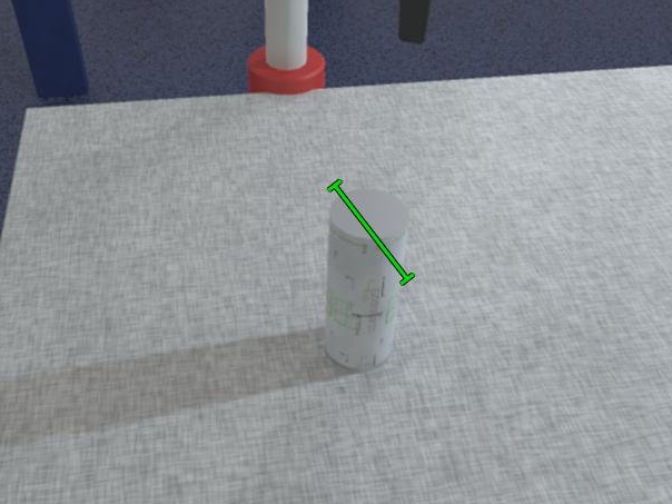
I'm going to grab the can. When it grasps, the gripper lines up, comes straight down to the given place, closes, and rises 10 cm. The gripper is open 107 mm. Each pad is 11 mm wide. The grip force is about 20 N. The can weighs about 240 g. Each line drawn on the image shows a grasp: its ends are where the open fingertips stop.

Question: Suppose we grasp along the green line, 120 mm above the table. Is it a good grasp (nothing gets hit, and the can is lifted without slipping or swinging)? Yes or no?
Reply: Yes
